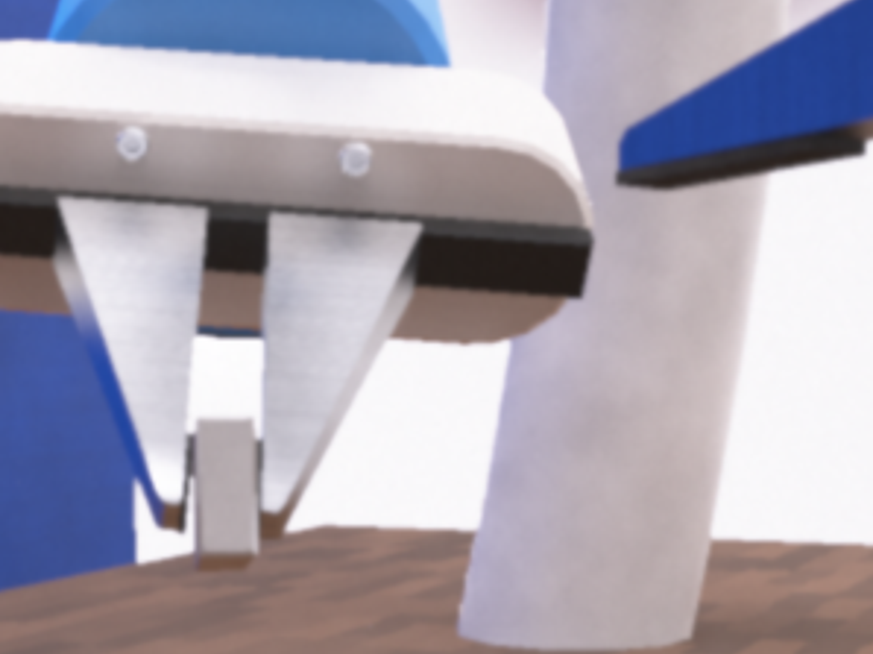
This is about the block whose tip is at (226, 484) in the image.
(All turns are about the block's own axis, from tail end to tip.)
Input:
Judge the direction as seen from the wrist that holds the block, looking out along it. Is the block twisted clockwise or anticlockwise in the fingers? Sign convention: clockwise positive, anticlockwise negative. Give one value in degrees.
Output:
+5.9
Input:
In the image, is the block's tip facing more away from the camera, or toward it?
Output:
Toward
